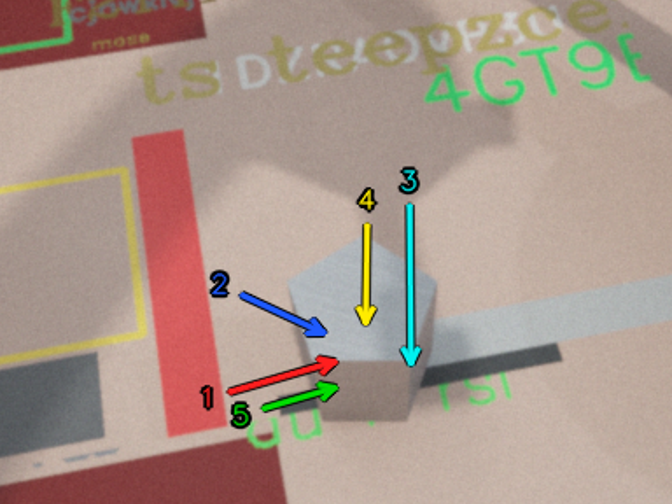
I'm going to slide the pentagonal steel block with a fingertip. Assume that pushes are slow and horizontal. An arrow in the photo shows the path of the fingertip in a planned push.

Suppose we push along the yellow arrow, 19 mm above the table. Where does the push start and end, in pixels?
From [367, 225] to [365, 322]

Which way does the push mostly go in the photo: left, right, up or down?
down

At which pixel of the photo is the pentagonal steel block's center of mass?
[364, 338]

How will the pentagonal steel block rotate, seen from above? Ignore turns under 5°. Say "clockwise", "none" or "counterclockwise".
none
